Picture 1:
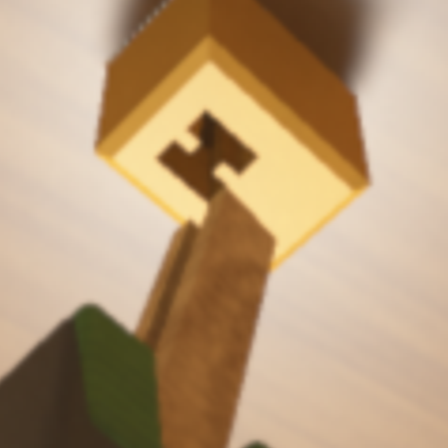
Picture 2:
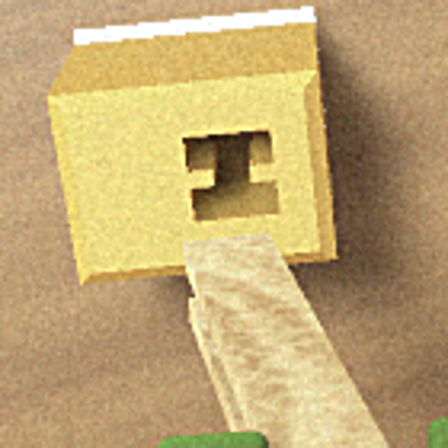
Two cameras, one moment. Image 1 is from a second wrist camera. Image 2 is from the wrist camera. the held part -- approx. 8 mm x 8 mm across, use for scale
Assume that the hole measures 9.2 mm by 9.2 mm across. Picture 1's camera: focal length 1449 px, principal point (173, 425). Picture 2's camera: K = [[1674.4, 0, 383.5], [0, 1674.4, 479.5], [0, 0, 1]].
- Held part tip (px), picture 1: (225, 234)
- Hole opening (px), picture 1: (207, 157)
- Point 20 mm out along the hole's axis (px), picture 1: (205, 243)
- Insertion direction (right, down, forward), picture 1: [0.03, -0.61, 0.79]
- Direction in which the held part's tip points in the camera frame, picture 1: [0.15, -0.50, 0.85]
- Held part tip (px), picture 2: (228, 277)
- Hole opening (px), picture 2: (232, 176)
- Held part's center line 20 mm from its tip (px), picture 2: (264, 354)
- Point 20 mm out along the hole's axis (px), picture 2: (225, 237)
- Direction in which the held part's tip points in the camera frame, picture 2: [-0.23, -0.43, 0.87]
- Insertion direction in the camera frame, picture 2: [-0.05, -0.45, 0.89]
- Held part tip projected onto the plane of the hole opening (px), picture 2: (236, 205)
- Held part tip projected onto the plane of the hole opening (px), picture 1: (225, 140)

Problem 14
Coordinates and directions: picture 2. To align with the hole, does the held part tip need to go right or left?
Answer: Left

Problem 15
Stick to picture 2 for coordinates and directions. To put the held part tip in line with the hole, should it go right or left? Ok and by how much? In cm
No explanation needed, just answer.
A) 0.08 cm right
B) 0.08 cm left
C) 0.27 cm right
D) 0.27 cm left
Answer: B

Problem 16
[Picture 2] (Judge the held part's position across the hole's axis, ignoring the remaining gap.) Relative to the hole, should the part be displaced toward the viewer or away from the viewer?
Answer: Toward the viewer

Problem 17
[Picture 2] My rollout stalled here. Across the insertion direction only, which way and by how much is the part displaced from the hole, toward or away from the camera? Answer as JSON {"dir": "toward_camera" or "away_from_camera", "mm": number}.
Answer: {"dir": "away_from_camera", "mm": 3.1}

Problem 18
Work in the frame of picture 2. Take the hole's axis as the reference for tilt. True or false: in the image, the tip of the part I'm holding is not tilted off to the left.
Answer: False

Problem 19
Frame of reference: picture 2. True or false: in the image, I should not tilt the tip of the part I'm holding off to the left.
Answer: True

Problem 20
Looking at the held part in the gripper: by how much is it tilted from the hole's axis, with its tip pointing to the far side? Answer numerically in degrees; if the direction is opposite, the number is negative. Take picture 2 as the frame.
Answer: 2

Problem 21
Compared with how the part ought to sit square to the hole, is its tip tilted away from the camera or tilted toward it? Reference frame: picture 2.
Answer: Away from the camera

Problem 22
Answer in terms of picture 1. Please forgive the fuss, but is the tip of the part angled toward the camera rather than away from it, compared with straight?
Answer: No

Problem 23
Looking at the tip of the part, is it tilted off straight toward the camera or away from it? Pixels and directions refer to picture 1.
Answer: Away
